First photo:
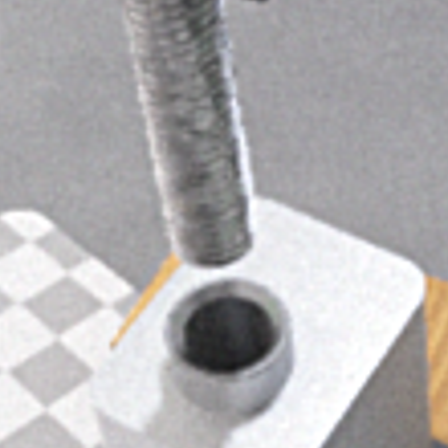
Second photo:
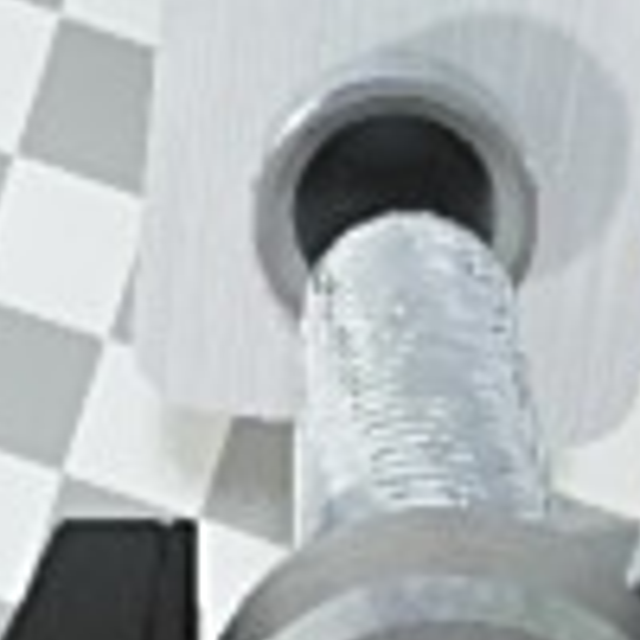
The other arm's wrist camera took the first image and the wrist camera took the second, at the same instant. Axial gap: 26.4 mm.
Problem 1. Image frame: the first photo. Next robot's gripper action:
It's lined up and straight, so slide it straight in.
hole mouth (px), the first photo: (227, 327)
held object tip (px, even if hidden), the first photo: (213, 236)
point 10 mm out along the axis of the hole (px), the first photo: (221, 293)
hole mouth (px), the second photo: (395, 219)
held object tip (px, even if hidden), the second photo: (408, 312)
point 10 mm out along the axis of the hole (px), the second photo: (397, 252)
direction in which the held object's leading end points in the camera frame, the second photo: [0.01, -0.37, 0.93]
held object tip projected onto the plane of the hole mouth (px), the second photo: (401, 219)
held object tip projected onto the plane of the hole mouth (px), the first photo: (229, 328)
